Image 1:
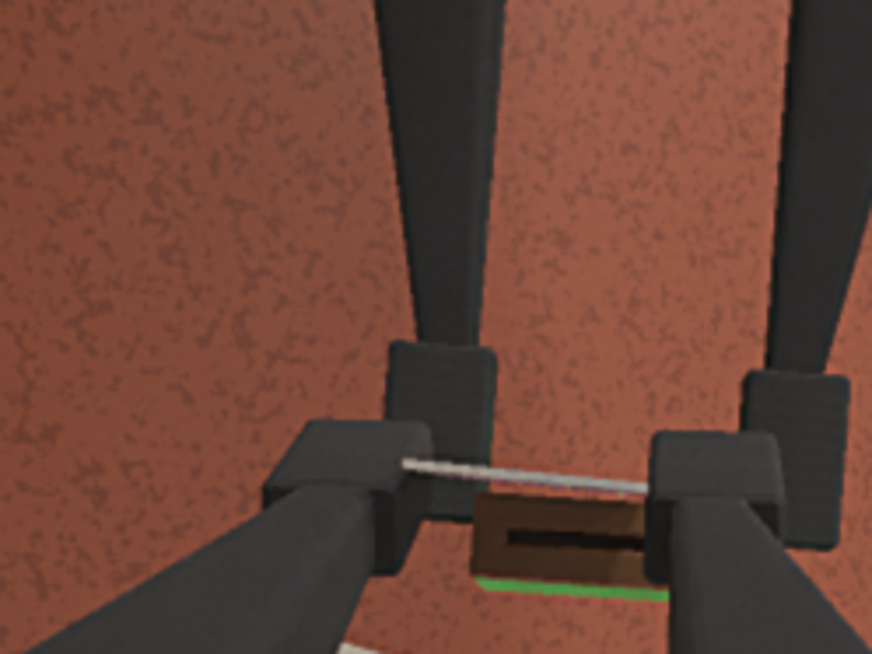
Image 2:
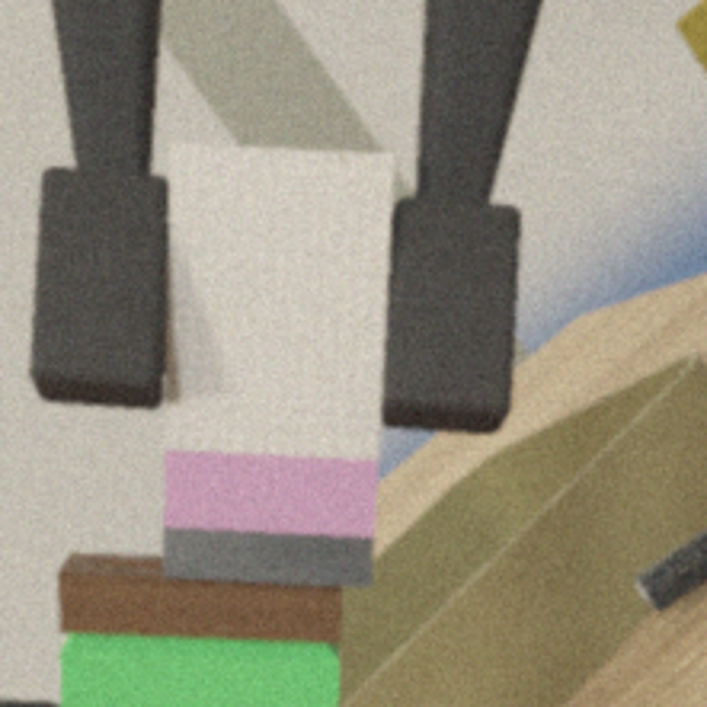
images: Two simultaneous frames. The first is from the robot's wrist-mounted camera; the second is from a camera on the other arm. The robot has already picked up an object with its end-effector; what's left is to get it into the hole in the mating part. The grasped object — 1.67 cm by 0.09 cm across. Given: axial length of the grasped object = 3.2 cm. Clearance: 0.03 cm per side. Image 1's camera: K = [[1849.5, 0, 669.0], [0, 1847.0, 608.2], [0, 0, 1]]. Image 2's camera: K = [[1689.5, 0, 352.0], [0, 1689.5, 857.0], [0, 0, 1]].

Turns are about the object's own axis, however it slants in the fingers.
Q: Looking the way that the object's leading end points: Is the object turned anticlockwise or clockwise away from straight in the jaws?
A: clockwise
